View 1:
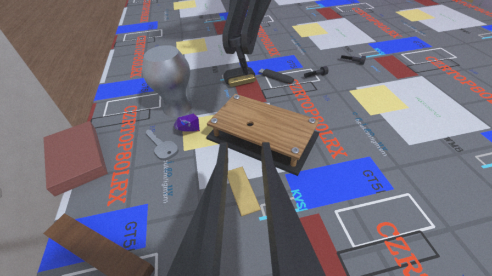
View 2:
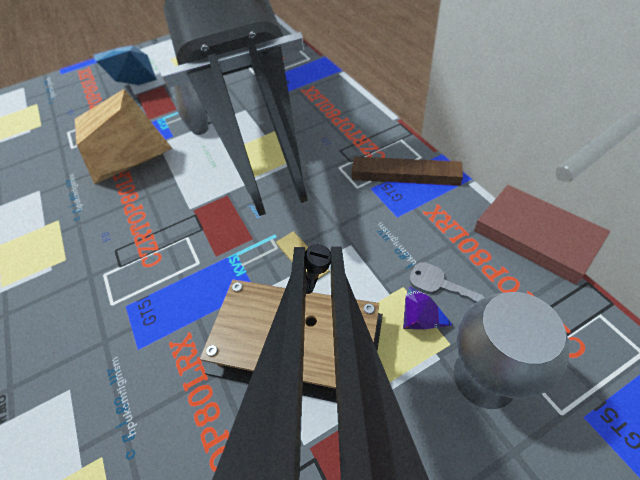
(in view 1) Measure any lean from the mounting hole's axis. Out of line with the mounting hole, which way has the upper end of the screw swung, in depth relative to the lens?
Away from the lens
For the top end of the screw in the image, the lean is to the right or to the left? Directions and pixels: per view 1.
left
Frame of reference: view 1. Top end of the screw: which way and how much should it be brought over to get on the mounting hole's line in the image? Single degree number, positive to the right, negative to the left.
13°
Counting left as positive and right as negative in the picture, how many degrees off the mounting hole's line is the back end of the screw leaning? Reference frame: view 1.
13°
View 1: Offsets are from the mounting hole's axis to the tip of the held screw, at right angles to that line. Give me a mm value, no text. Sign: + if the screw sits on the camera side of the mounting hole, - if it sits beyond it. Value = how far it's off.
-7.7
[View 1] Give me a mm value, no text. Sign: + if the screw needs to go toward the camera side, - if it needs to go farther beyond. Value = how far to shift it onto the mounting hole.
7.7
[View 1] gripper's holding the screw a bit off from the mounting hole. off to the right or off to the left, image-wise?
to the left
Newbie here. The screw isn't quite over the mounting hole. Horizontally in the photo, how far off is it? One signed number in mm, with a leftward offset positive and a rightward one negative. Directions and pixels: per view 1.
+1.3 mm
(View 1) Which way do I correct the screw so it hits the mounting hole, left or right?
right
